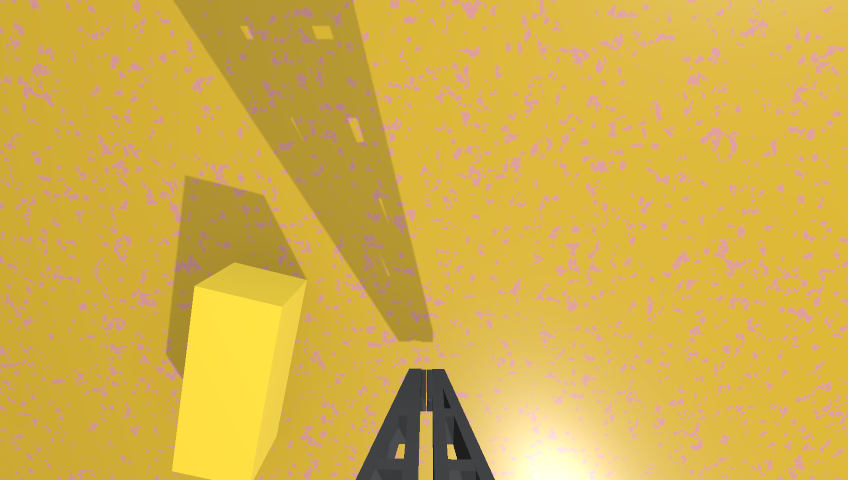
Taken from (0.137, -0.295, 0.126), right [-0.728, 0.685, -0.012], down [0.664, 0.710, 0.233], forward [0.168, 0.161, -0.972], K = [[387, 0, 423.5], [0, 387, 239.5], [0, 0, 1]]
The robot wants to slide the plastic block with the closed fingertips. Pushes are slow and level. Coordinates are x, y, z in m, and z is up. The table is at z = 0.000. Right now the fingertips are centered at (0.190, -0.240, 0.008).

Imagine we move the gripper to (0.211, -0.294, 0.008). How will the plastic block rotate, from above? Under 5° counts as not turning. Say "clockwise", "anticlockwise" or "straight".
anticlockwise
